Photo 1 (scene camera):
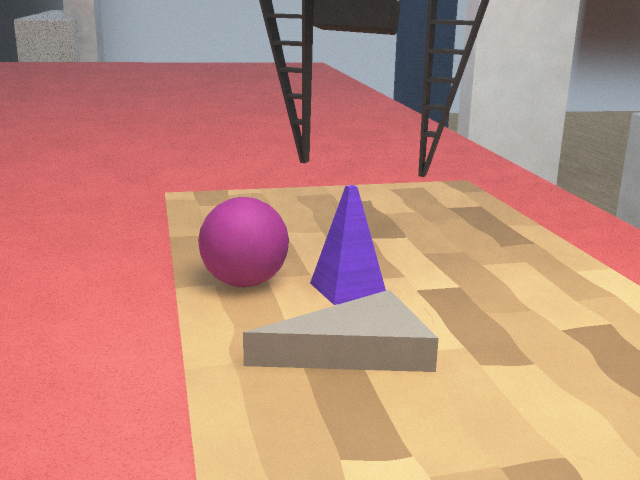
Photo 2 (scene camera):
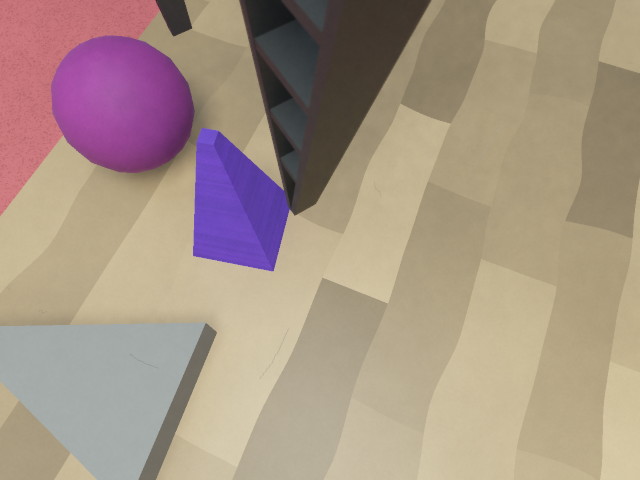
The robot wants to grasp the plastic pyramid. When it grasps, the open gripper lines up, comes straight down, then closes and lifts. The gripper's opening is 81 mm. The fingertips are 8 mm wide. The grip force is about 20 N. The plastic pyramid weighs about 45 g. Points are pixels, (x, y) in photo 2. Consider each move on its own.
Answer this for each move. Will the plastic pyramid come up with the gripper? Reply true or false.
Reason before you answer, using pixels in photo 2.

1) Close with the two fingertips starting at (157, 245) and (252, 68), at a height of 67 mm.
Way in: clear.
The fingers overlap it by 8 mm from their tips.
Width at the pads: 10 mm
Once gripped, the pads press on it about 15° from head-on.
Weight: about 45 g
Center of mass: (236, 206), 2 mm horizontally from the middle of where it's gripped
The pads can hold that.
Answer: true

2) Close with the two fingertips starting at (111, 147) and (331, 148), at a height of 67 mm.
Way in: clear.
The fingers overlap it by 8 mm from their tips.
Width at the pads: 11 mm
Once gripped, the pads press on it about 15° from head-on.
Weight: about 45 g
Center of mass: (236, 206), 2 mm horizontally from the middle of where it's gripped
The pads can hold that.
Answer: true

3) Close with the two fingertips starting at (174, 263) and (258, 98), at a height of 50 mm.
Way in: clear.
The fingers overlap it by 25 mm from their tips.
Width at the pads: 18 mm
Once gripped, the pads press on it about 15° from head-on.
Weight: about 45 g
Center of mass: (236, 206), 2 mm horizontally from the middle of where it's gripped
The pads can hold that.
Answer: true
